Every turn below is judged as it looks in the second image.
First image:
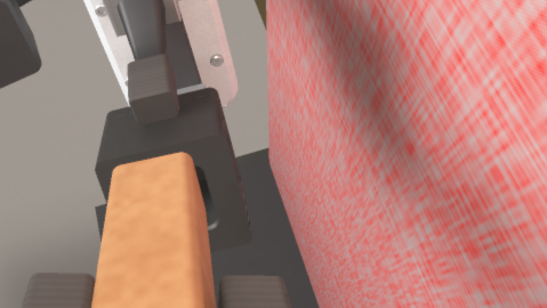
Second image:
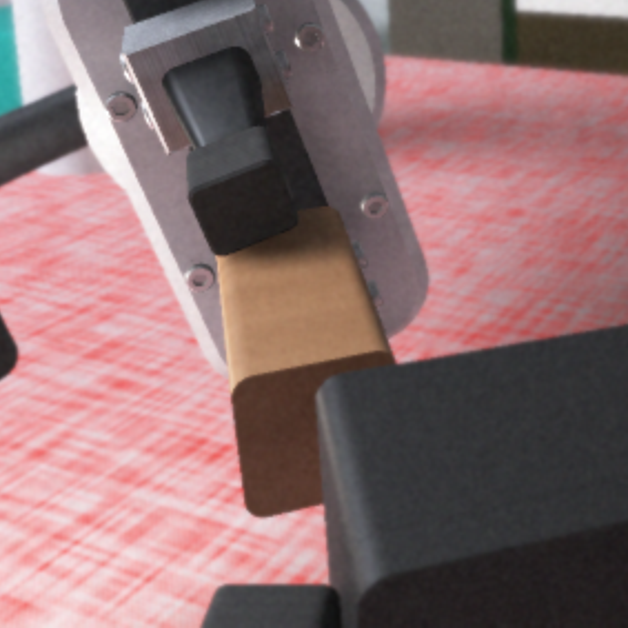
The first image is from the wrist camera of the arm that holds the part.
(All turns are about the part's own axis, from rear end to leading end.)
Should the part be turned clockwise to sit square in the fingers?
no
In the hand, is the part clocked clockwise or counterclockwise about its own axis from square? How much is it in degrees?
15° clockwise
